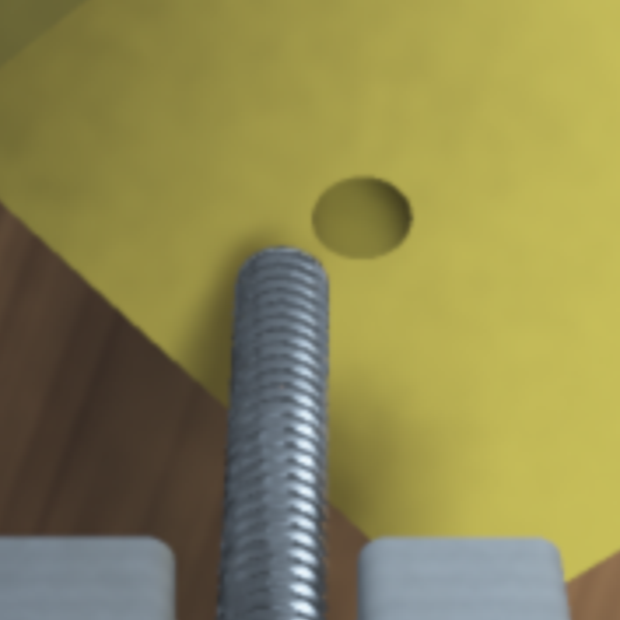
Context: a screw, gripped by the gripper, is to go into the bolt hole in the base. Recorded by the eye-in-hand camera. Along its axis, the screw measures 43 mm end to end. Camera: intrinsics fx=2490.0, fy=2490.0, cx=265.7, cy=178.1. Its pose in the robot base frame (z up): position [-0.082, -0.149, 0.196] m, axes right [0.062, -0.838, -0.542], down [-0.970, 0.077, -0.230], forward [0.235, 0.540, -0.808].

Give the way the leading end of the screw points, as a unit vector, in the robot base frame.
[0.75, 0.38, -0.55]
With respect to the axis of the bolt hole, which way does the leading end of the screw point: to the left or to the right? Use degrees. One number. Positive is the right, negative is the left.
1
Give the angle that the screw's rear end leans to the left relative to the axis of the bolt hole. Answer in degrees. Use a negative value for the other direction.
1
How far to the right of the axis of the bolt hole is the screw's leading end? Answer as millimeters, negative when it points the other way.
-5
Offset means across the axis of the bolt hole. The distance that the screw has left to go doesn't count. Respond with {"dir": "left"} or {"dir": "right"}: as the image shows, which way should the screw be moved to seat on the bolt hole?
{"dir": "right"}
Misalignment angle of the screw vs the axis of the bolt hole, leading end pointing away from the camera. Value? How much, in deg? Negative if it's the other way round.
-1
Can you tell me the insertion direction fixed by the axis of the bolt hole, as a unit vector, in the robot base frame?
[0.73, 0.41, -0.55]
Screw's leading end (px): (282, 280)
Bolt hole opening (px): (362, 218)
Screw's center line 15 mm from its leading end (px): (277, 438)
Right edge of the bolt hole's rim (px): (412, 216)
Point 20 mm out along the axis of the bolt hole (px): (373, 415)
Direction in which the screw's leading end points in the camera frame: [0.02, -0.57, 0.82]
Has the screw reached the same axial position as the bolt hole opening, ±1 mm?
No
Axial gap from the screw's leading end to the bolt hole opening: 5 mm
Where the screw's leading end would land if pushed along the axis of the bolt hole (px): (282, 236)
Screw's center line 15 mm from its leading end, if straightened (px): (284, 433)
